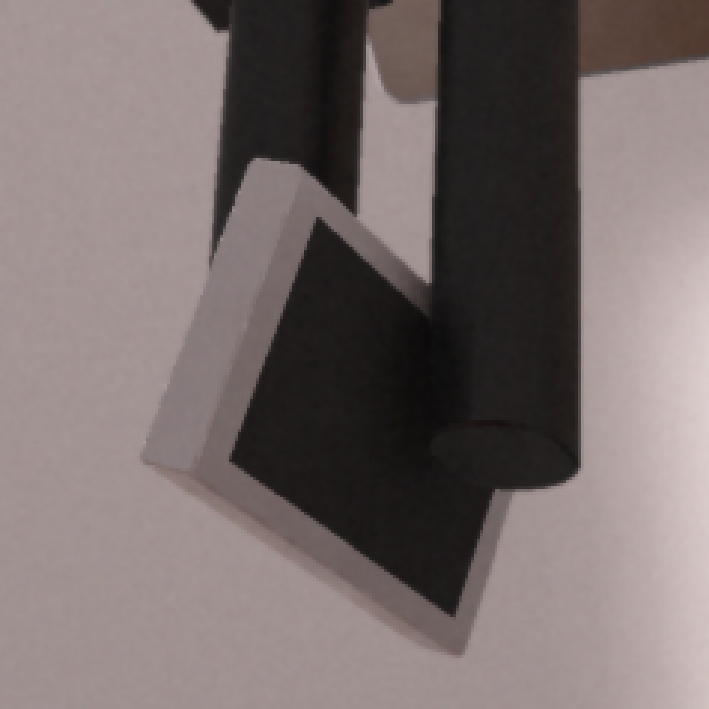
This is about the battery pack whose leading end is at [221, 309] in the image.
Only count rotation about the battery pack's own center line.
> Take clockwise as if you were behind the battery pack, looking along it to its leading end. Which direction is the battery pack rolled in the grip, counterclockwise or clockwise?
Counterclockwise
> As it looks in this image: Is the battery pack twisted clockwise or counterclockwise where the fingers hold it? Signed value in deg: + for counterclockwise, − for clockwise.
-18
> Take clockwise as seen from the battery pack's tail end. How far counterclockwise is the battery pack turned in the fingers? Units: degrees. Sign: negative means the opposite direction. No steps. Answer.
18
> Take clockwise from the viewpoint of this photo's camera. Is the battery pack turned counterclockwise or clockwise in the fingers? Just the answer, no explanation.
Clockwise
